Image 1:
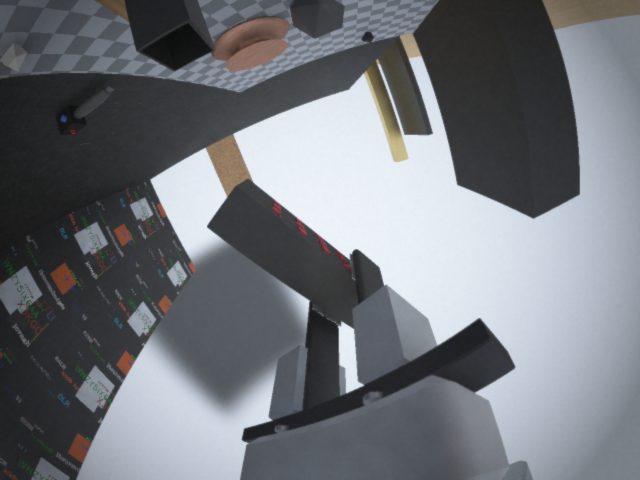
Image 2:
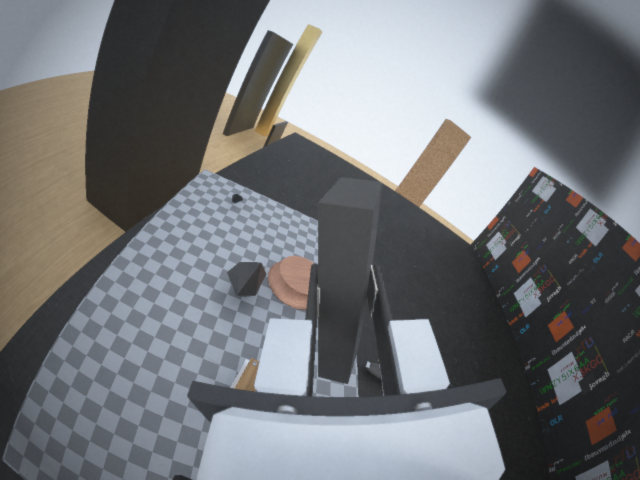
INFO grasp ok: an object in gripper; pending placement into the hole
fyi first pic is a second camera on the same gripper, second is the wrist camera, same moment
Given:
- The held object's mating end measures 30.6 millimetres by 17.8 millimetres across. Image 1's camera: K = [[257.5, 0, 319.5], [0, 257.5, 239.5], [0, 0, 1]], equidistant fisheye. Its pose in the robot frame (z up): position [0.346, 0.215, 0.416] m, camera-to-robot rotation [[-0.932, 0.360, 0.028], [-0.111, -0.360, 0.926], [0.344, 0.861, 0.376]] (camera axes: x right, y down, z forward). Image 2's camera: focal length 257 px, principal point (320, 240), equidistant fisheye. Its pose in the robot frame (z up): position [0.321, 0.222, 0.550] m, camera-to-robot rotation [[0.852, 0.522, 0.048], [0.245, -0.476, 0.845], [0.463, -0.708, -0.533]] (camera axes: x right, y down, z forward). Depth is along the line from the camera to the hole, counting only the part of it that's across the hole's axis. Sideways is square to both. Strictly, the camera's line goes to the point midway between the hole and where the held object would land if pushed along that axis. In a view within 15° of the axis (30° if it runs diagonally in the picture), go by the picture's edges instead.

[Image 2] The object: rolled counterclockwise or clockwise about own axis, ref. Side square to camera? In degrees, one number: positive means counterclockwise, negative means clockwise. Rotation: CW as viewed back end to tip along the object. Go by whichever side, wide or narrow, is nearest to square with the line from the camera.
-9
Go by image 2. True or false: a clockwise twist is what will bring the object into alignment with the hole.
False
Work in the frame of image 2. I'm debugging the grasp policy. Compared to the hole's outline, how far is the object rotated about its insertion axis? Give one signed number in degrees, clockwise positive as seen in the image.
3°
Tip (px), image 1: (229, 199)
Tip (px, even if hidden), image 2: (339, 360)
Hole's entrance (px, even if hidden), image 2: (292, 387)
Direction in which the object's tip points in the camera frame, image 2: [0.00, 0.87, 0.50]
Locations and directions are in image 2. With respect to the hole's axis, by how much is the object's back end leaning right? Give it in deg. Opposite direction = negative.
-27
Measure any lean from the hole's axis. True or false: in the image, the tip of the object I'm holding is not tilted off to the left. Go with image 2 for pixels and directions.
True
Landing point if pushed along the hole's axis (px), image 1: (171, 52)
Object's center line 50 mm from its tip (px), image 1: (324, 271)
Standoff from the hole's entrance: 66.8 mm
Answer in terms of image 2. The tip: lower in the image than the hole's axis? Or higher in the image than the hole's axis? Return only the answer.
Lower
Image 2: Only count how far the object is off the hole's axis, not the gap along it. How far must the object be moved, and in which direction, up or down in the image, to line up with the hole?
2.7 mm up
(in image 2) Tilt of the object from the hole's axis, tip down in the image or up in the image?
Down
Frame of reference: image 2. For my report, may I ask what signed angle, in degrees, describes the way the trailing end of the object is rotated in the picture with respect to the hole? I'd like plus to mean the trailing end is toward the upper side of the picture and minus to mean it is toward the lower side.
+7°
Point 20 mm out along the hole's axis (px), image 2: (303, 380)
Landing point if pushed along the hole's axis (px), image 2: (296, 391)
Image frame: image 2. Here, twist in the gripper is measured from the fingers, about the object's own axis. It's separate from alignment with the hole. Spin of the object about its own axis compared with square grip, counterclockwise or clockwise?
Clockwise
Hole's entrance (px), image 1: (180, 49)
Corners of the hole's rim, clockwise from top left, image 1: (140, 51), (188, 22), (213, 50), (175, 70)
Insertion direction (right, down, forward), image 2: [-0.46, 0.71, 0.53]
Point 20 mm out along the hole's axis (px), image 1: (194, 89)
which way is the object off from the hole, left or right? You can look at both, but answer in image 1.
left
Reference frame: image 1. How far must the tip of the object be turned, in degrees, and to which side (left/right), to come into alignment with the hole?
27 degrees, right
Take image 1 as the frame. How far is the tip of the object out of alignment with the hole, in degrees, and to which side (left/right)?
27 degrees, left
